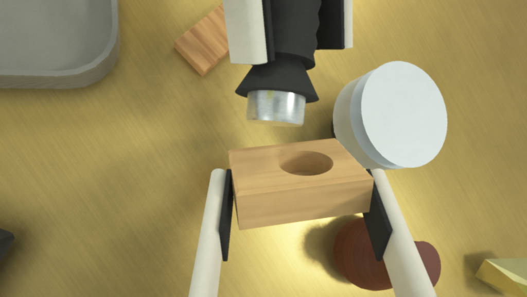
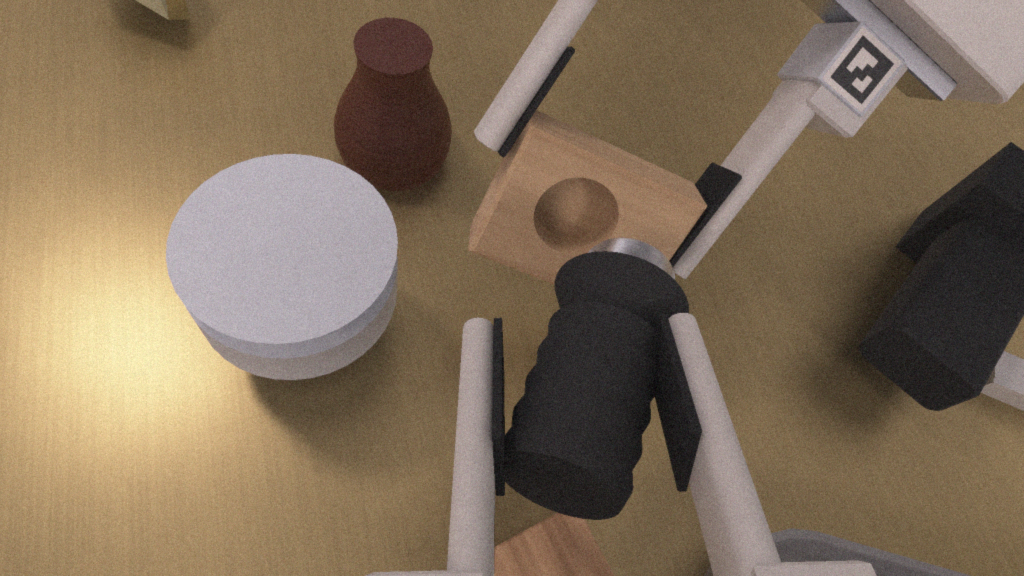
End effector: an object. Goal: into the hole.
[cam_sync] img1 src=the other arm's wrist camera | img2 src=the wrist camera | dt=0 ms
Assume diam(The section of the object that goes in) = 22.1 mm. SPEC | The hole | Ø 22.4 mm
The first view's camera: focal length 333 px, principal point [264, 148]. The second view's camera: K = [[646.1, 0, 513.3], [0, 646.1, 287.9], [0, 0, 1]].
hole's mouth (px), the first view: [305, 162]
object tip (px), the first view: [274, 123]
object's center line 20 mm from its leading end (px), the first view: [279, 71]
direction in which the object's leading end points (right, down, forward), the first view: [-0.10, 1.00, -0.01]
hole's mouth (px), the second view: [576, 217]
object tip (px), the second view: [629, 269]
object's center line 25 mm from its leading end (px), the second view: [603, 349]
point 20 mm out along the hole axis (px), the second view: [584, 255]
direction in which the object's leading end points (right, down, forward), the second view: [0.34, -0.72, 0.60]
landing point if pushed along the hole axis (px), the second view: [618, 233]
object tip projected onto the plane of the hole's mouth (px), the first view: [275, 166]
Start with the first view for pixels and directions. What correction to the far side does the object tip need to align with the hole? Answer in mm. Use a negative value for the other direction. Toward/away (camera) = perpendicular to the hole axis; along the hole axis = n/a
+3.4
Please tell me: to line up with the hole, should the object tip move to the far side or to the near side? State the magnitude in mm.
3.4 mm to the far side
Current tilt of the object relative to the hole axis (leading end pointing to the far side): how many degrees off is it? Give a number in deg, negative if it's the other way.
-26
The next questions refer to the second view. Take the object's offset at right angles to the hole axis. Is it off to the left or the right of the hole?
right
